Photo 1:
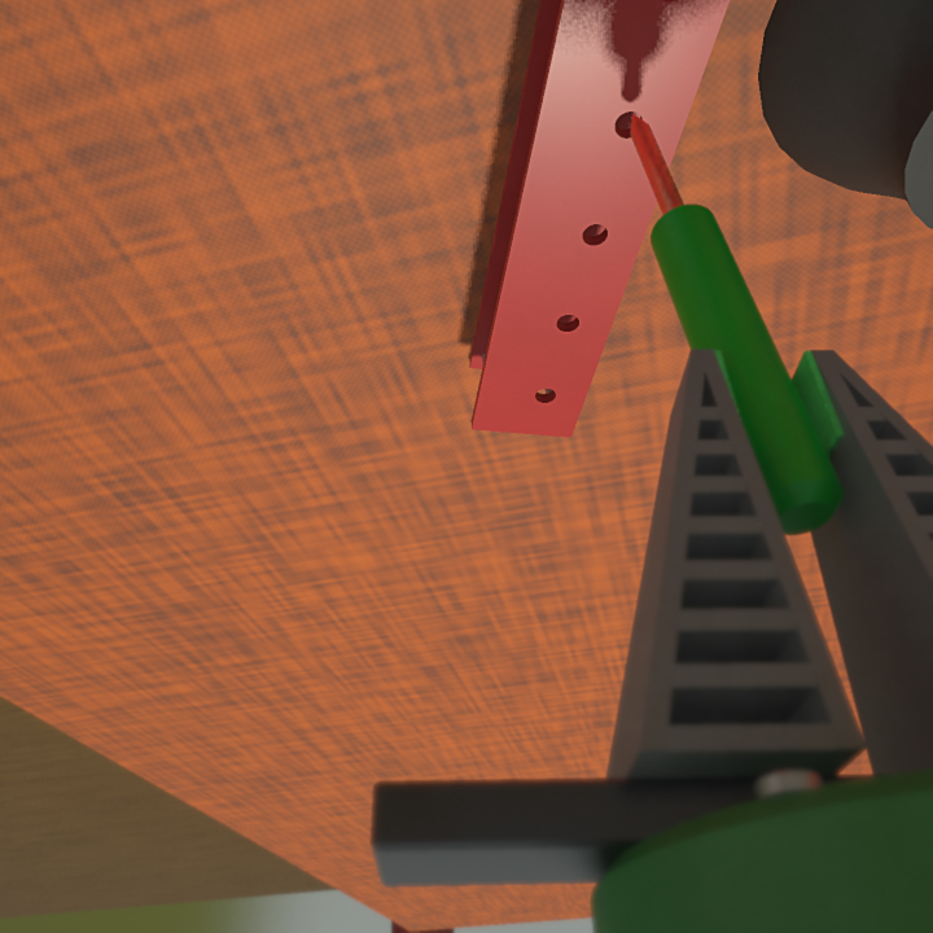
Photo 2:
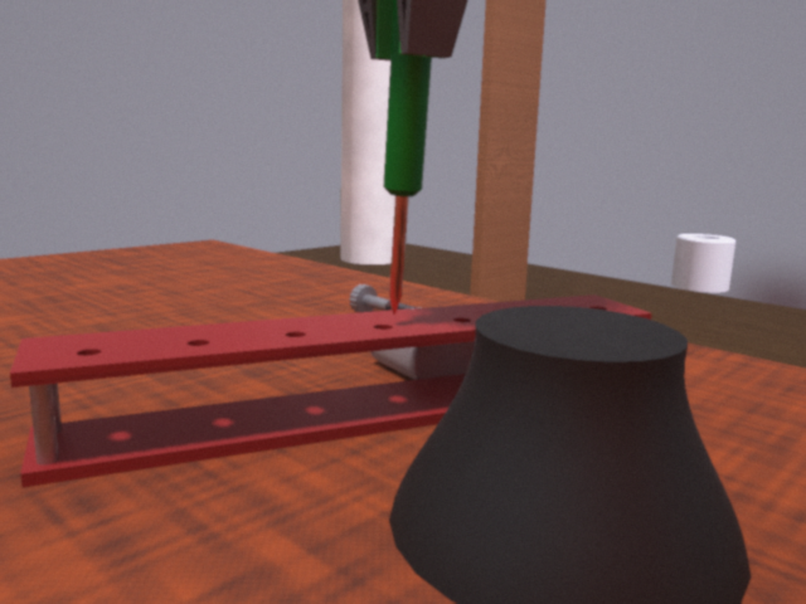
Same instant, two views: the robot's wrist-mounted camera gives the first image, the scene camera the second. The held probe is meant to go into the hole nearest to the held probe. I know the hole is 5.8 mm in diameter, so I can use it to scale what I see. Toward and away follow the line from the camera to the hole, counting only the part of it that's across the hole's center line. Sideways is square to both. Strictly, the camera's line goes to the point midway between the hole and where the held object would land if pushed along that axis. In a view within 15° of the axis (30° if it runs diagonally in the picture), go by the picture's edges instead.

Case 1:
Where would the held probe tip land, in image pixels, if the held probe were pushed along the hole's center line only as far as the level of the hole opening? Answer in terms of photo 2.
[393, 325]

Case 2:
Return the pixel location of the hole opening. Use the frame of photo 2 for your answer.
[383, 326]

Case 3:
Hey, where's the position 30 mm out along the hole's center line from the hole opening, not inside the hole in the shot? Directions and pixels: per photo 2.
[385, 227]

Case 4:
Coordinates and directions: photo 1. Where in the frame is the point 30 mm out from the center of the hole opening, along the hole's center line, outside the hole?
[651, 211]

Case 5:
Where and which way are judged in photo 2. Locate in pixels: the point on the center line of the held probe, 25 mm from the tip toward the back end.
[399, 233]

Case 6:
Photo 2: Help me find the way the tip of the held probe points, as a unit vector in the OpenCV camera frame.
[-0.07, 0.95, 0.30]

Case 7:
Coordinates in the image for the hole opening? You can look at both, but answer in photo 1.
[628, 125]

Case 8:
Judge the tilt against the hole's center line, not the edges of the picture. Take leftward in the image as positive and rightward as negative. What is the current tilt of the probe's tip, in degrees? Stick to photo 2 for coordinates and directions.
2°

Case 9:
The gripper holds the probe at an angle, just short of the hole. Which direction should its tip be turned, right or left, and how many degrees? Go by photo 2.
Right, 2 degrees

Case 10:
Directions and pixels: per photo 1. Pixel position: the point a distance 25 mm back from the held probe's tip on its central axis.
[664, 188]

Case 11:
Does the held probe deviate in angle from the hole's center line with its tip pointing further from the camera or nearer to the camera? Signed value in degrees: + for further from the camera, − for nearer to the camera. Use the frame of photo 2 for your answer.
4

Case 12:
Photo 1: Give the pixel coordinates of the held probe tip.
[633, 115]

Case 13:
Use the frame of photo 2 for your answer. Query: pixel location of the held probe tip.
[394, 314]

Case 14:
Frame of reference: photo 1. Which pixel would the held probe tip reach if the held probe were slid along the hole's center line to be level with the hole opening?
[631, 106]

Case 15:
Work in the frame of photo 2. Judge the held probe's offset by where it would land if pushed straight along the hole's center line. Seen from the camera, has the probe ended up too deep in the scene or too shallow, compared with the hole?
Too deep
